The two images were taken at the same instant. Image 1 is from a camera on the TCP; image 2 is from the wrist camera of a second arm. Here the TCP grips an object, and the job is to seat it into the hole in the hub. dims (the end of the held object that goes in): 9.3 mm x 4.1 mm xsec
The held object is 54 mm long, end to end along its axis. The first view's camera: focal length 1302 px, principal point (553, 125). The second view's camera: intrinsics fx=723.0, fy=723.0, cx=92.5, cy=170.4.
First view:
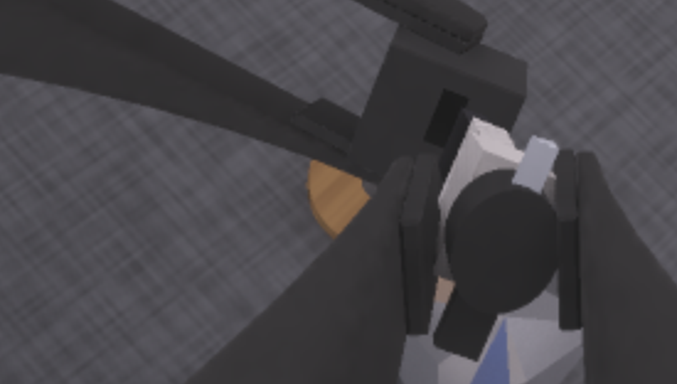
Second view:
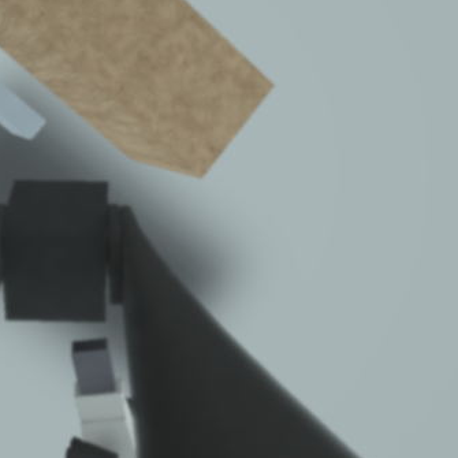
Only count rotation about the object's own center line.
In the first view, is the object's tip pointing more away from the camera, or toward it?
away

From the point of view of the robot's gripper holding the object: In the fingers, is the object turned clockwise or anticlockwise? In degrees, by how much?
25° clockwise

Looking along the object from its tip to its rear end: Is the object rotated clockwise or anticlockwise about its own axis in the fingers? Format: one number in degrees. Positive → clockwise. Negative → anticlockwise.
-25

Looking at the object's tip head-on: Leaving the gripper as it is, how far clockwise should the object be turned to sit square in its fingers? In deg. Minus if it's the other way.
25

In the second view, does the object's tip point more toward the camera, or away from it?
toward

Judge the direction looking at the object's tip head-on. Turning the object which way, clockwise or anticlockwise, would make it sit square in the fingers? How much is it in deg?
25° clockwise
